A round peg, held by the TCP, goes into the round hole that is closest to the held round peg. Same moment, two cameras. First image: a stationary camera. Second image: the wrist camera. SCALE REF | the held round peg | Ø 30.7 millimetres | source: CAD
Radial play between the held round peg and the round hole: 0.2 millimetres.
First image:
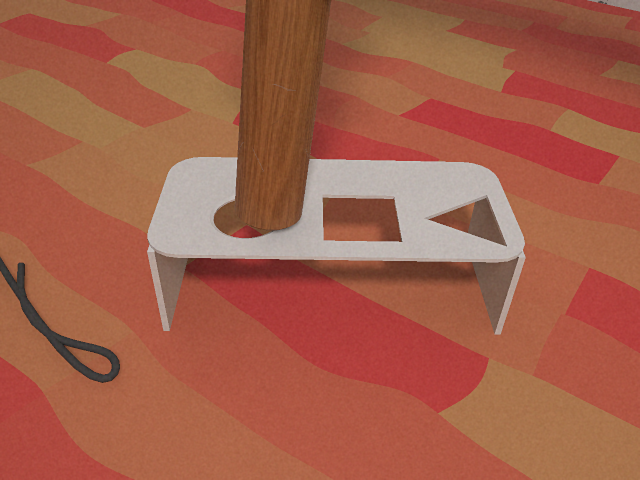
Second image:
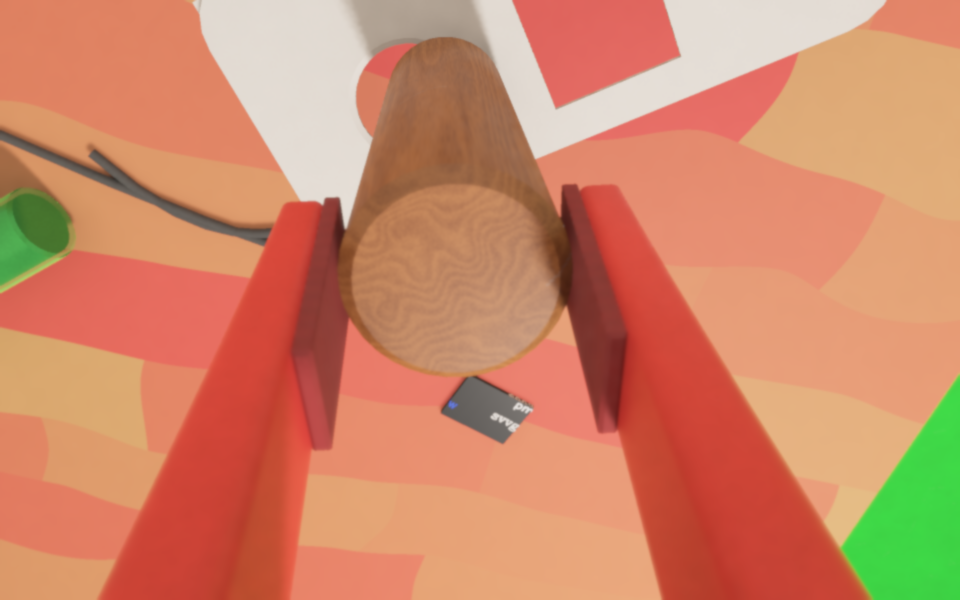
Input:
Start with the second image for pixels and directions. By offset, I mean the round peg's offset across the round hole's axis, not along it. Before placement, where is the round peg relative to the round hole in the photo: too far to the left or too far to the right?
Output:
It's too far to the right.
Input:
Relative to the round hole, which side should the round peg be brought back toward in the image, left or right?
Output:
Left
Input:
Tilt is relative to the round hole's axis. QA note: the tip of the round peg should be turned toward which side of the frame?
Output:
Right
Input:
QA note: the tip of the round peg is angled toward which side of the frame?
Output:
Left
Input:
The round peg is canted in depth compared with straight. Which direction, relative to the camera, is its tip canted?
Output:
Away from the camera
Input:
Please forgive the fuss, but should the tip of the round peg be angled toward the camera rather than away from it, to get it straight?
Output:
Yes
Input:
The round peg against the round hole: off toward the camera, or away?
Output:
toward the camera
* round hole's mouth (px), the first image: x=247, y=215
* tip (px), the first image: x=268, y=212
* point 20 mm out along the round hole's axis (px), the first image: x=245, y=178
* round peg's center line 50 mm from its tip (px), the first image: x=277, y=112
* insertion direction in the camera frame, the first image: [-0.03, 0.78, 0.63]
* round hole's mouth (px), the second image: x=411, y=103
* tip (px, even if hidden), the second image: x=445, y=95
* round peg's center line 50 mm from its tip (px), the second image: x=448, y=145
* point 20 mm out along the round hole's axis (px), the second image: x=403, y=126
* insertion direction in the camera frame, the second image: [0.04, -0.50, 0.86]
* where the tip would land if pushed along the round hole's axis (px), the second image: x=446, y=93
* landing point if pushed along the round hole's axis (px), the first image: x=268, y=217
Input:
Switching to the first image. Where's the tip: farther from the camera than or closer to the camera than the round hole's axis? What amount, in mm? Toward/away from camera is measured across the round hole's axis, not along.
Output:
closer, 2.3 mm
